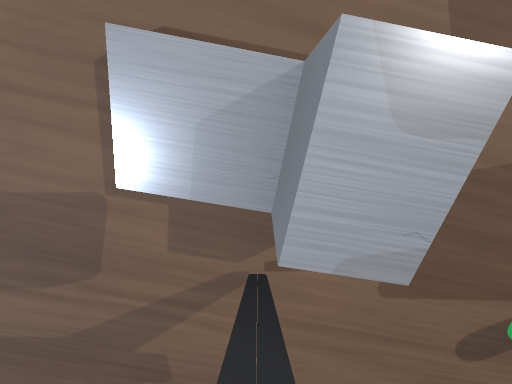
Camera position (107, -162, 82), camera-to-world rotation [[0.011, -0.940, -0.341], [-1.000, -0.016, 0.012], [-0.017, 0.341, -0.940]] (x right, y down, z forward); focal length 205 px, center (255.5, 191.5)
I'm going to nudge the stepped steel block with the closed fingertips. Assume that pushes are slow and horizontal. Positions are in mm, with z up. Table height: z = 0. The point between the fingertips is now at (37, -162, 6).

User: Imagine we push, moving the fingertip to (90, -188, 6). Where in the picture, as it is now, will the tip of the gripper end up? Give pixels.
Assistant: (328, 165)

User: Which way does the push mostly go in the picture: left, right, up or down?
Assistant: up

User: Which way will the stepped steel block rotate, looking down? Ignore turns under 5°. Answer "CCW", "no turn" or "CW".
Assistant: CCW

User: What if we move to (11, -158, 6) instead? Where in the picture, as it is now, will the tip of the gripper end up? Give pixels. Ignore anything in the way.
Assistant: (249, 317)

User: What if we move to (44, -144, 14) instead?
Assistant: (215, 276)
